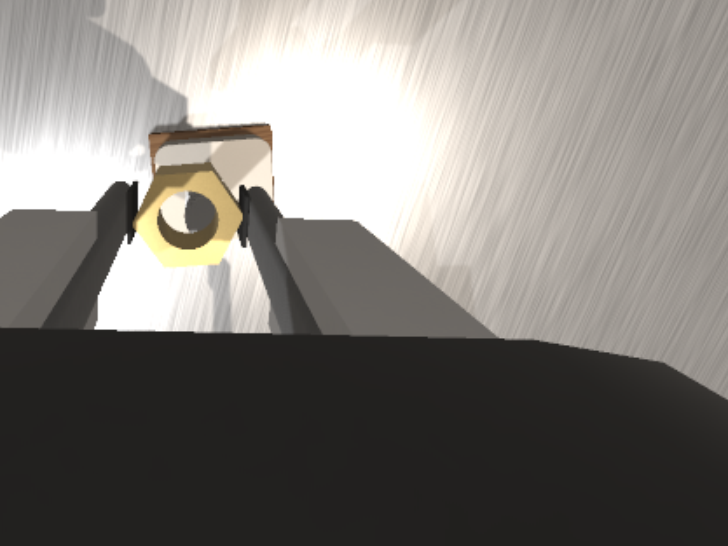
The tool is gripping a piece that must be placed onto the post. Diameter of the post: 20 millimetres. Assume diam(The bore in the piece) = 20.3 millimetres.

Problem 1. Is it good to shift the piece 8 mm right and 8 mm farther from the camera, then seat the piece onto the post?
Yes. It's already straight, so go ahead.
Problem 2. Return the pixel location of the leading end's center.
[188, 206]
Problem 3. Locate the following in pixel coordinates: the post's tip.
[209, 219]
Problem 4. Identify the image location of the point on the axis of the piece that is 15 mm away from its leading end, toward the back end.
[188, 219]
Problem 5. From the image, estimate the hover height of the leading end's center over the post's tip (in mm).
8 mm
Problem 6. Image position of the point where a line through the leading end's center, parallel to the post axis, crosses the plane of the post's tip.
[188, 201]
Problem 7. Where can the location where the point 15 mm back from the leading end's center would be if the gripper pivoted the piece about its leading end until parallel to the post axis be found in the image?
[188, 219]
